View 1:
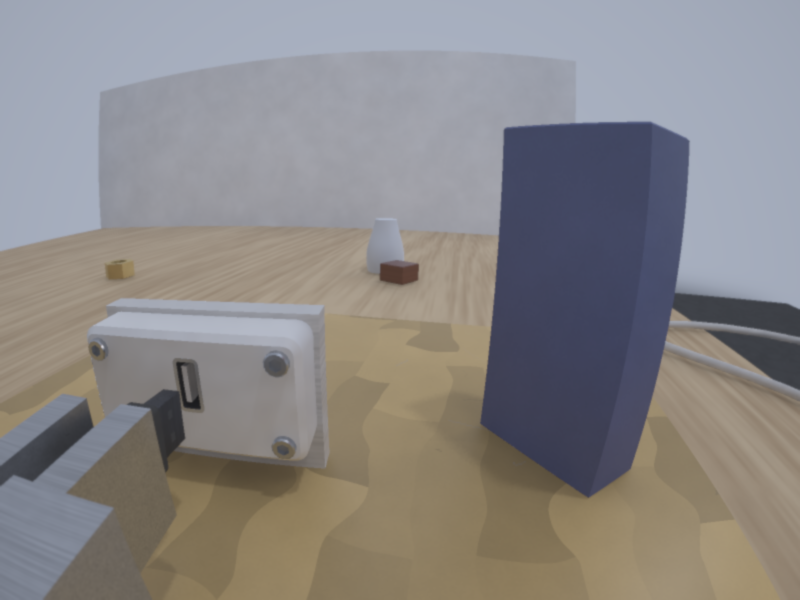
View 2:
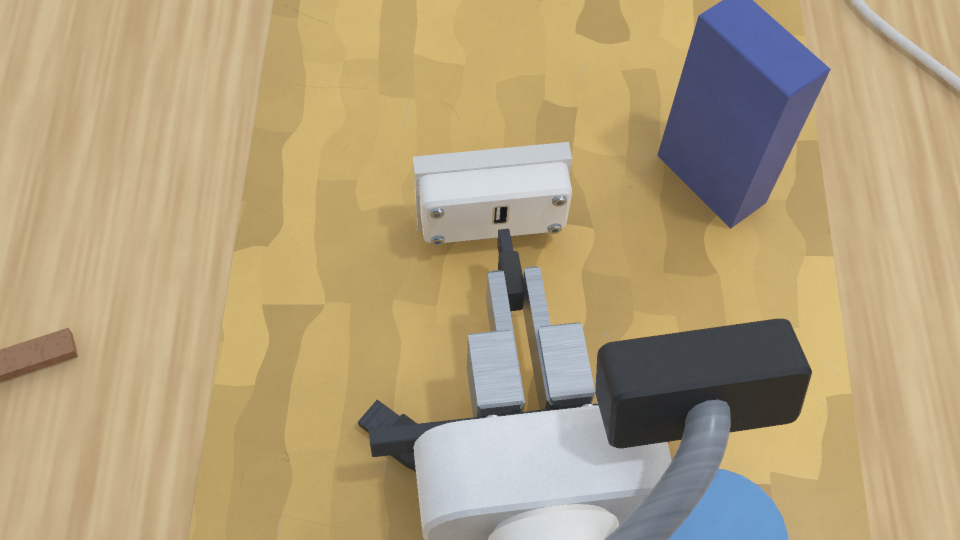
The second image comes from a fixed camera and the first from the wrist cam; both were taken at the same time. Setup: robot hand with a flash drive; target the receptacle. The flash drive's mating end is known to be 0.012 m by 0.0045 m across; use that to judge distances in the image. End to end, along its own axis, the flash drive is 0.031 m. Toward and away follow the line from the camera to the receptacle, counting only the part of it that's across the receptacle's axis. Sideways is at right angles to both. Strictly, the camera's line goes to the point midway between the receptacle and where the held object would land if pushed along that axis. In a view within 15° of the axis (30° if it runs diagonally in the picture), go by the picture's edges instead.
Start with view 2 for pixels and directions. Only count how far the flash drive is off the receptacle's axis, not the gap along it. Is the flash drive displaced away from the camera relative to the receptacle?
Yes
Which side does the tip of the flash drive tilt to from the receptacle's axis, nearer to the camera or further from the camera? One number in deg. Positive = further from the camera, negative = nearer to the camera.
6
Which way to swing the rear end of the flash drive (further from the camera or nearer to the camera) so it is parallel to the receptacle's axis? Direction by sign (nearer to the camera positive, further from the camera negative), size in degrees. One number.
-6
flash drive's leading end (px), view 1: [174, 414]
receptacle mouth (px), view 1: [188, 386]
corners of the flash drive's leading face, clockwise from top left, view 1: [162, 388], [179, 390], [186, 439], [169, 436]
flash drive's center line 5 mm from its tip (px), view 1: [164, 423]
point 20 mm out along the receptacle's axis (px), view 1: [148, 428]
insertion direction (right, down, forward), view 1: [0.02, -0.27, 0.96]
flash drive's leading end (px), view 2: [503, 237]
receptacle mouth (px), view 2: [500, 215]
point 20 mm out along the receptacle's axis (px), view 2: [507, 258]
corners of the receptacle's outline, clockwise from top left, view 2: [495, 207], [507, 206], [506, 222], [493, 223]
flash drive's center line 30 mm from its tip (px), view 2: [514, 299]
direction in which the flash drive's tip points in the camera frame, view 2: [-0.14, -0.82, 0.55]
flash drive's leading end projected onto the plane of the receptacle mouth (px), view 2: [500, 218]
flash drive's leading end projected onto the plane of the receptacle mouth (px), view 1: [190, 396]
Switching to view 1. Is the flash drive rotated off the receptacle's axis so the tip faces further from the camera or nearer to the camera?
further
